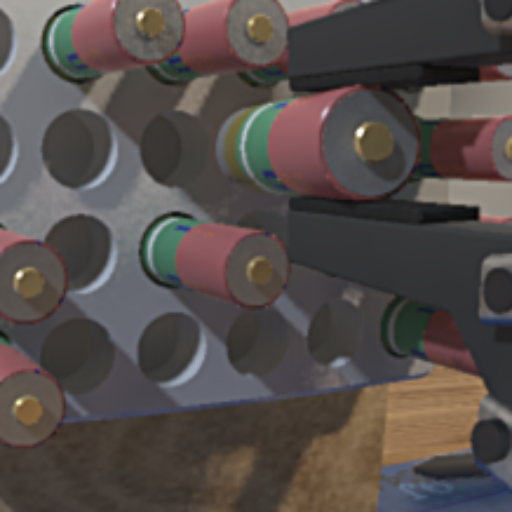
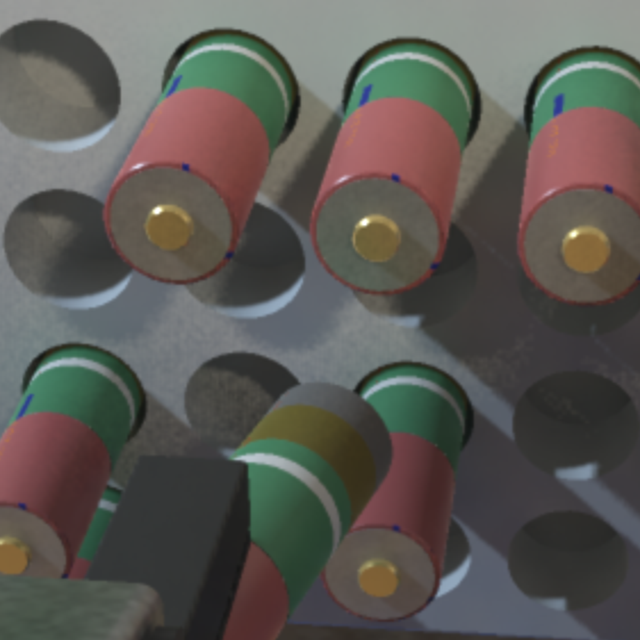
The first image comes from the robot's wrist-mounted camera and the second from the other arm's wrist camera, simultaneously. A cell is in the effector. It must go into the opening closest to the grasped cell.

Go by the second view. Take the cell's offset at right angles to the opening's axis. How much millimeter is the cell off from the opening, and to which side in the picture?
4 mm to the left
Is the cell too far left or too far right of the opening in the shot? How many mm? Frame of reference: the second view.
Left, 4 mm
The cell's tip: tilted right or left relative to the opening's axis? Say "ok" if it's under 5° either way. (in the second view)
right
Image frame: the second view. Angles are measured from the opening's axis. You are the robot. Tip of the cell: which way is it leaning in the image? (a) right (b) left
a
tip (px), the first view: (255, 149)
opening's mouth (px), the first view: (175, 148)
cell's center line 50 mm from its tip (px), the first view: (371, 142)
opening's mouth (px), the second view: (411, 268)
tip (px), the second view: (331, 439)
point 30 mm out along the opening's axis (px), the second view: (384, 388)
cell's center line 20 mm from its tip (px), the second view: (259, 535)
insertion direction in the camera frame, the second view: [0.07, -0.55, 0.83]
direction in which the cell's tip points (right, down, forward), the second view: [0.30, -0.51, 0.81]
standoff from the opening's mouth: 42 mm
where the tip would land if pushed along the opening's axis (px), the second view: (376, 265)
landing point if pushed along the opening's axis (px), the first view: (156, 148)
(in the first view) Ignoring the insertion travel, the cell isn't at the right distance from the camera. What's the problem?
It's too close to the camera.
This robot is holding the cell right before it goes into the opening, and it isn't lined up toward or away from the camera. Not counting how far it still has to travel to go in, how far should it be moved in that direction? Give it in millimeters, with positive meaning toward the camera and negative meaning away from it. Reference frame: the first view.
-4 mm
